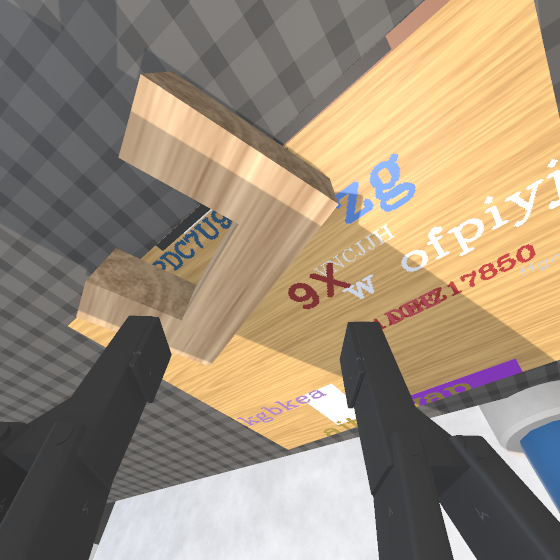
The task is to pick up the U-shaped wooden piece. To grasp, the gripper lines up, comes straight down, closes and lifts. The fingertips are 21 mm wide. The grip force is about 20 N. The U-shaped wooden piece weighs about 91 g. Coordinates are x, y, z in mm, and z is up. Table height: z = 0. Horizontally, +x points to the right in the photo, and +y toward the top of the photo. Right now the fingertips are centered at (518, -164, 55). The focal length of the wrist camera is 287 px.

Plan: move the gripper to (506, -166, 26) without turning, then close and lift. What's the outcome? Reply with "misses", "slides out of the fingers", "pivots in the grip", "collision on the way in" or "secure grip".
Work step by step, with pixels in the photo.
Open fingertips: (162, 290) and (306, 293)
Their height above the table: 26 mm
Way in: a finger hits the U-shaped wooden piece at (155, 309).
Answer: collision on the way in

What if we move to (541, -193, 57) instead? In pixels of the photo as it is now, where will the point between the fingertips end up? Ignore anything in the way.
(312, 388)

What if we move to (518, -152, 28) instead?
(258, 271)

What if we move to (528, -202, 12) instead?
(282, 325)

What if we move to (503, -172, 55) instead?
(217, 351)

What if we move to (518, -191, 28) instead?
(262, 332)

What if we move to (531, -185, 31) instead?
(288, 330)

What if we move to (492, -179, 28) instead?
(206, 314)

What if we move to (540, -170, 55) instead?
(312, 350)
